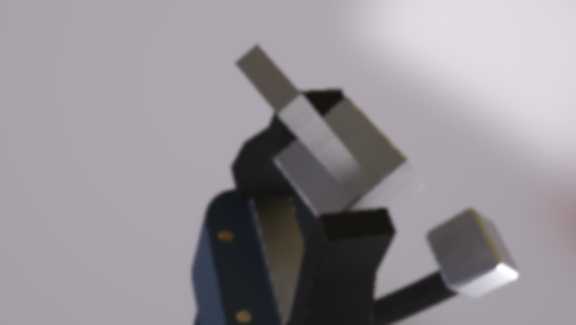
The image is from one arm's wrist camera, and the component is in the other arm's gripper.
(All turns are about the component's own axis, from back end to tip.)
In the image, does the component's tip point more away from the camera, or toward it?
toward
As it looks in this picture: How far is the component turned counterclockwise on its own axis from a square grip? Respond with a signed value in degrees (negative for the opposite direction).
18
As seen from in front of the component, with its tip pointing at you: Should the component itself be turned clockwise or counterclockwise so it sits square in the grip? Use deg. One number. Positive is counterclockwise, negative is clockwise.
-18
